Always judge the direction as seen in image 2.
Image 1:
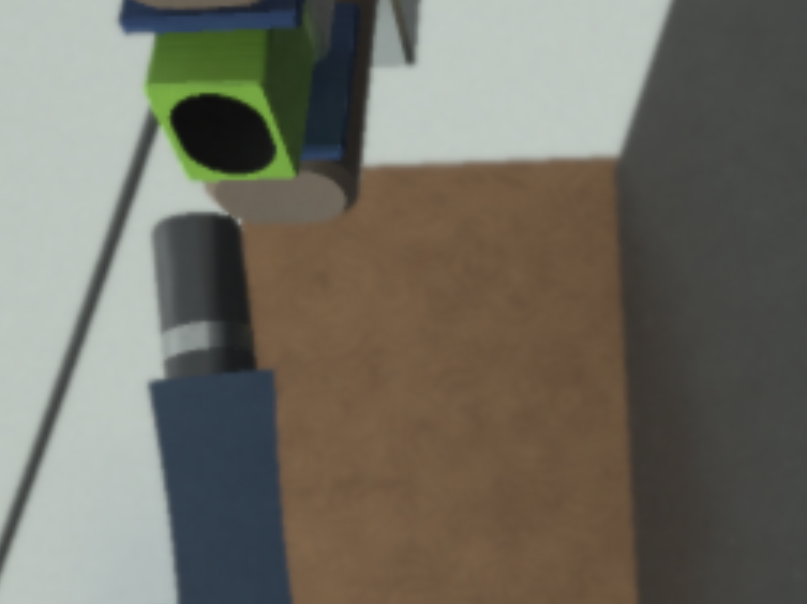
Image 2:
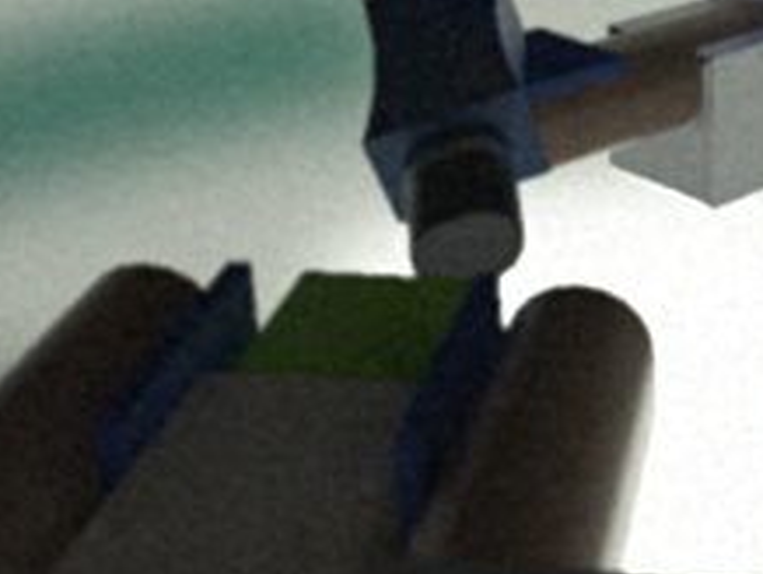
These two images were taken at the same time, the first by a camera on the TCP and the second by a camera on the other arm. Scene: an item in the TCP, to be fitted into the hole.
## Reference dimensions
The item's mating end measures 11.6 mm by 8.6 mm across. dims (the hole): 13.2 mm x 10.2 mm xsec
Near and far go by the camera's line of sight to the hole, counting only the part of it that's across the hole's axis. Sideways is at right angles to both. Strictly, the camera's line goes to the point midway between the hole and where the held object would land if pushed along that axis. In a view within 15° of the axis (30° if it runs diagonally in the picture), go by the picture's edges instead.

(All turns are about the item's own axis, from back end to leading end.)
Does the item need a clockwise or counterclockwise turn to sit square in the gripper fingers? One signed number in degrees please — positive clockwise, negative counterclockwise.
18
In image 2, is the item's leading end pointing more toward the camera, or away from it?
Toward
